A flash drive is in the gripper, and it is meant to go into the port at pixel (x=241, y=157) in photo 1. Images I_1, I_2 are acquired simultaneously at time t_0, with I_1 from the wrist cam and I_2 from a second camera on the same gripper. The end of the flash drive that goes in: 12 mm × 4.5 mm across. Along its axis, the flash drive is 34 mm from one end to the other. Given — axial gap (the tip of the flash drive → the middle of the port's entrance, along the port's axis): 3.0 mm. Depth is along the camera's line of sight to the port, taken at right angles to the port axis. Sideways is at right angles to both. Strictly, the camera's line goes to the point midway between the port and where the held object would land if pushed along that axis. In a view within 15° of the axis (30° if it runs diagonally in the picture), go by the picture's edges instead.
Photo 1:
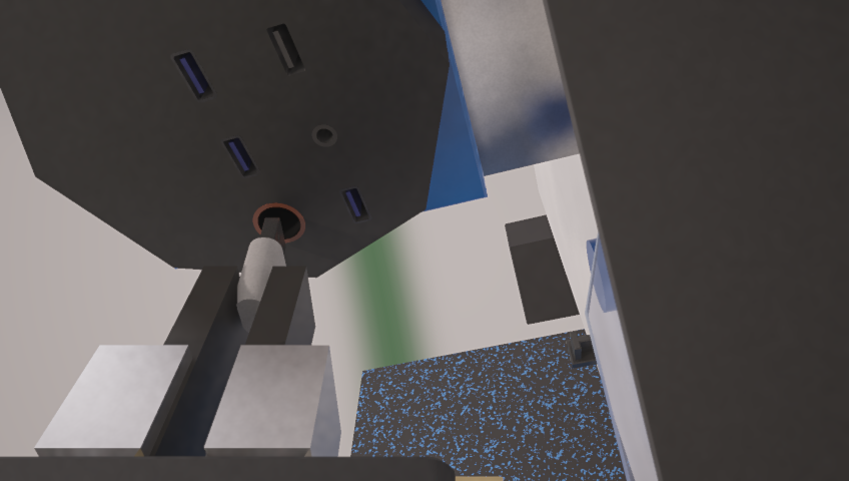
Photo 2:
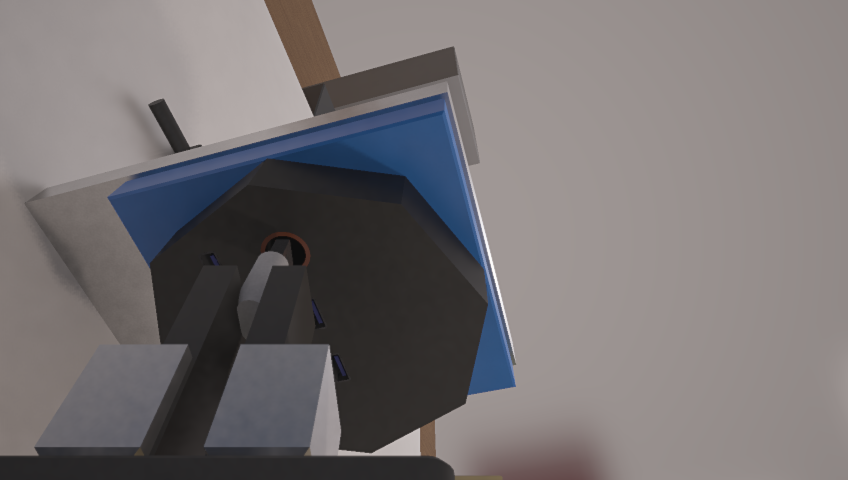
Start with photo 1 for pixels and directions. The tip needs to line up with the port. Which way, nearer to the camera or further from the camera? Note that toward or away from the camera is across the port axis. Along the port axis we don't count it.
nearer
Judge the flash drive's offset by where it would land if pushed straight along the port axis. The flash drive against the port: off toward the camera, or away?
away
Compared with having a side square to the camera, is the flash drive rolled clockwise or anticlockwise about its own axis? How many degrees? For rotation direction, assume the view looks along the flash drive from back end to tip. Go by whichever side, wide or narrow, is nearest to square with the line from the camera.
20.0 deg anticlockwise
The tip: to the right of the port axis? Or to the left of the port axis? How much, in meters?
0.0158 m right
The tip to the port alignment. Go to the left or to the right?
left
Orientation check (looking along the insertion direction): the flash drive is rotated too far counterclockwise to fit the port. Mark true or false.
False
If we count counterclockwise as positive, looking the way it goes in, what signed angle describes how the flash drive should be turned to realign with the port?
15.3°
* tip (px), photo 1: [275, 232]
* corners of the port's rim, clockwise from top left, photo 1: [222, 141], [238, 137], [258, 172], [243, 176]
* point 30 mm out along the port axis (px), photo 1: [214, 225]
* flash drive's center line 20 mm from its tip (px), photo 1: [264, 278]
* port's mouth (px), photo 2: [313, 314]
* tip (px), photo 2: [285, 255]
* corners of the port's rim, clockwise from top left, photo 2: [300, 301], [313, 298], [325, 326], [312, 329]
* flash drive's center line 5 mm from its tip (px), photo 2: [281, 263]
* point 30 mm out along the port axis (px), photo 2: [293, 375]
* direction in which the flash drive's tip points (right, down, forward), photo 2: [0.03, -0.49, 0.87]
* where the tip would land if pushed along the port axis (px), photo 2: [287, 250]
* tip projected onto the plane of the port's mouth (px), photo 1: [277, 226]
